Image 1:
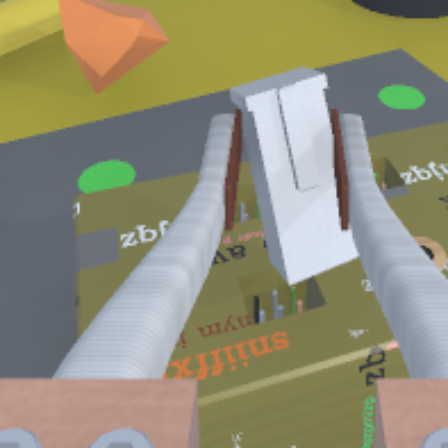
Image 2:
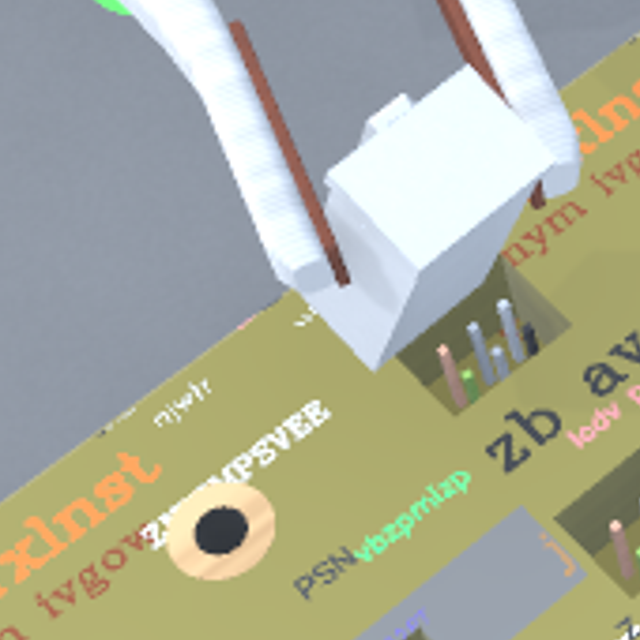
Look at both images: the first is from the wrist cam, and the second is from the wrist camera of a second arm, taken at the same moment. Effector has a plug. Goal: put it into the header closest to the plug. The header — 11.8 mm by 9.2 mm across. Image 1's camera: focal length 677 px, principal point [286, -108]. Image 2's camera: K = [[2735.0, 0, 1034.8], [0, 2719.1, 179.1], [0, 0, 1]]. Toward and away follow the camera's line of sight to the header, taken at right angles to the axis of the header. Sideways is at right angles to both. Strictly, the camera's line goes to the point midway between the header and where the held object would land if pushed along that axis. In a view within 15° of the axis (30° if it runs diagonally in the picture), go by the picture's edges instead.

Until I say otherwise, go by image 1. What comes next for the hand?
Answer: Tilt the plug's top 12 deg to the right and 17 deg nearer to the camera, pivoting on its tip. Turn it 4 deg clockwise, as seen from its top. Move the plug 5.0 mm to the left and 2.2 mm further from the camera. Then slide it straight in.

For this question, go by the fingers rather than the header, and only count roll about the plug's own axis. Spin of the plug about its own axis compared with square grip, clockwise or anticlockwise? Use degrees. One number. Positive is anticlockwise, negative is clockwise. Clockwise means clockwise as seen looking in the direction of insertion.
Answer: 20

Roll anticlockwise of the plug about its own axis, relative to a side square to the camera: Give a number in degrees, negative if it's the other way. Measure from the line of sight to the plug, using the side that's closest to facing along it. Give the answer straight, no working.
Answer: 17
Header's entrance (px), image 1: [280, 290]
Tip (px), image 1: [313, 261]
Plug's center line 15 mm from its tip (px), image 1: [292, 160]
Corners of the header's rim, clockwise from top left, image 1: [236, 277], [306, 260], [327, 304], [251, 325]
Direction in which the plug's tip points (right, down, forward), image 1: [0.21, 0.98, -0.06]
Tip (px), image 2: [390, 287]
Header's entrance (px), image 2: [477, 333]
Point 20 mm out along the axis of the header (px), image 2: [436, 202]
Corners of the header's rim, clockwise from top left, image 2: [381, 342], [499, 252], [573, 325], [454, 417]
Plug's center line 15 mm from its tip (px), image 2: [418, 223]
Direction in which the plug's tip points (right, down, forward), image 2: [-0.34, 0.34, 0.88]
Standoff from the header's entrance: 7.6 mm
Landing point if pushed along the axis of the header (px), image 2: [407, 334]
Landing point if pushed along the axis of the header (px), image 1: [313, 303]

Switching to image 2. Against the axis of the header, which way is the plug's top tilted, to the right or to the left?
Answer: Right

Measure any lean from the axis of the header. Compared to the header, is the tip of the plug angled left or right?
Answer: Left.
